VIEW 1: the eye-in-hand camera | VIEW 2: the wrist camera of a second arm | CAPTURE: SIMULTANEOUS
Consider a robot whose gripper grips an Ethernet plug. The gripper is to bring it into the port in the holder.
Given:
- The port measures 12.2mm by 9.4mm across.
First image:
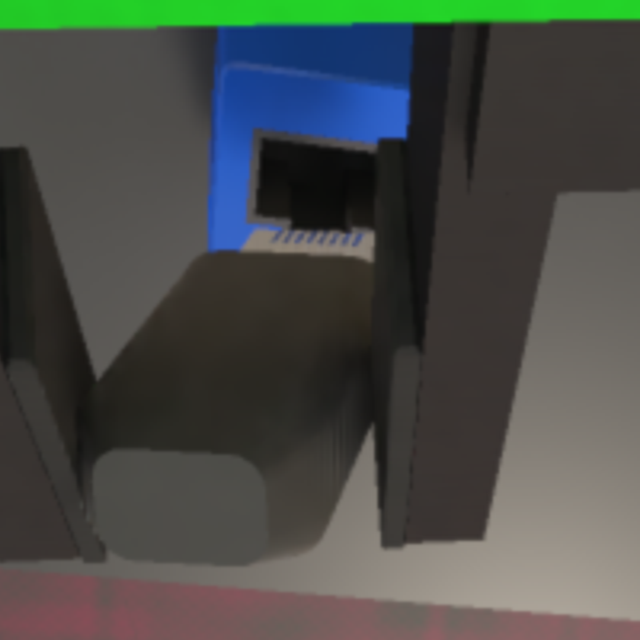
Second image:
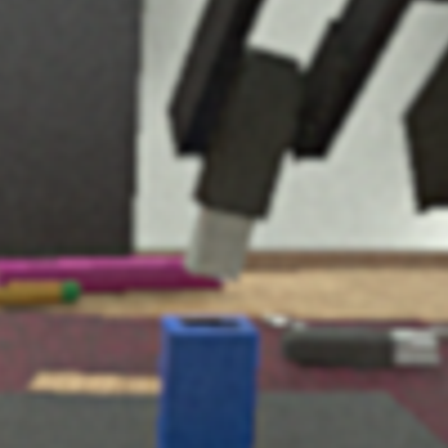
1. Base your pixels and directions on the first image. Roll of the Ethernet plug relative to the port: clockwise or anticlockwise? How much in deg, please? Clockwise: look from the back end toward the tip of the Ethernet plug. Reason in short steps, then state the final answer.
Across its tip, its midline runs from [258, 265] to [389, 271]
Matched to the port, that would run from [258, 256] to [388, 281]
So it's rolled about 9° anticlockwise
=> 9° anticlockwise
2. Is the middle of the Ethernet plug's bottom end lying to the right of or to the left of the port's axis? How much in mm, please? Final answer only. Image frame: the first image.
0.8 mm left
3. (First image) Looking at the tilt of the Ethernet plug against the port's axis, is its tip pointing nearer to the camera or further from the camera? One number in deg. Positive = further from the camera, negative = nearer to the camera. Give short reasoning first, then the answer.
Tip at [323, 268]
50 mm back along its center line: [190, 492]
If it were straight, that would be at [348, 566]
The difference has a component of 75.7 px nearer to the camera
At about 13.03 px/mm, that's 75.7 / 13.03 = 5.8 mm
Its back end leans asin(5.8 / 50) = 7° that way, so its tip points further from the camera
=> 7
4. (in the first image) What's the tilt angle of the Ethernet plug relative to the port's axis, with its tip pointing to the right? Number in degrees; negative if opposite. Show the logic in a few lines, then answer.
Tip at [323, 268]
50 mm back along its center line: [190, 492]
If it were straight, that would be at [348, 566]
The difference has a component of 149.5 px to the left
At about 14.95 px/mm, that's 149.5 / 14.95 = 10.0 mm
Its back end leans asin(10.0 / 50) = 12° that way, so its tip points to the right
=> 12
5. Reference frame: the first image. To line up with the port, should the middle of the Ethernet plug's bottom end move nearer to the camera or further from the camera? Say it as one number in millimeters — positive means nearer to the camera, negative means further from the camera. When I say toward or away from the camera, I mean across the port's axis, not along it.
3.3
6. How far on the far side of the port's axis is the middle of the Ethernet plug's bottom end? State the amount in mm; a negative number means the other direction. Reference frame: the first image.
3.3
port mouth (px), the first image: [325, 185]
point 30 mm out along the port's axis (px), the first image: [338, 326]
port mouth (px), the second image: [210, 323]
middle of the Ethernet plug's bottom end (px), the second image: [210, 273]
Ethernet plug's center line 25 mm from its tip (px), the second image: [240, 168]
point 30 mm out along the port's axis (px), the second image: [215, 191]
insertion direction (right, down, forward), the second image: [-0.04, 0.97, 0.26]
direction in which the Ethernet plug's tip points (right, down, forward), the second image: [-0.26, 0.92, 0.30]
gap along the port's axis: 10.9 mm
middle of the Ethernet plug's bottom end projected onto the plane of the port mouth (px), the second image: [208, 320]
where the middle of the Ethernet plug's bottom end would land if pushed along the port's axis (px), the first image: [319, 220]
